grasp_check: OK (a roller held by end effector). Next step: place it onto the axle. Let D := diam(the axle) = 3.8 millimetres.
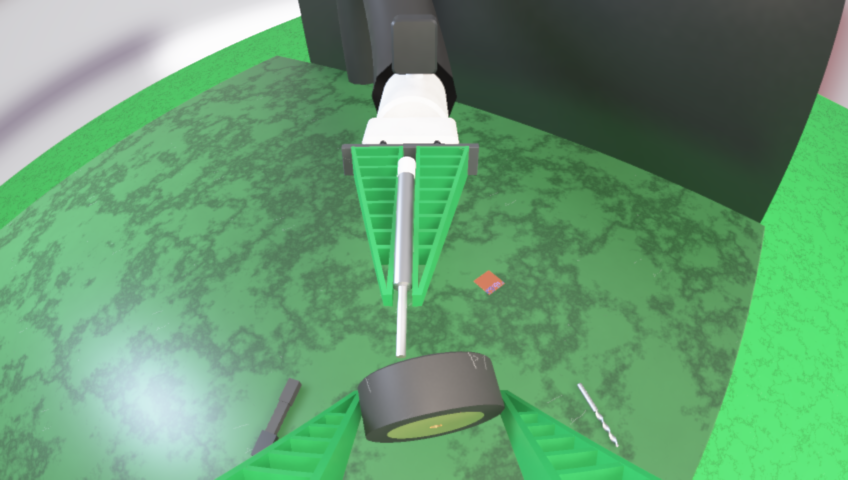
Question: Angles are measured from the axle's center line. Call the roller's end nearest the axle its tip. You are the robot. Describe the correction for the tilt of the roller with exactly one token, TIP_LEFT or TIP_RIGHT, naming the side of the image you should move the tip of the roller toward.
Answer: TIP_RIGHT
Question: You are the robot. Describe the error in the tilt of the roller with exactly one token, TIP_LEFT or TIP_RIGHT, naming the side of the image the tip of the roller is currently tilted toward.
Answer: TIP_LEFT
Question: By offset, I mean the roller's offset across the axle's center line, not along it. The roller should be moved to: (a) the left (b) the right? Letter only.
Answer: a
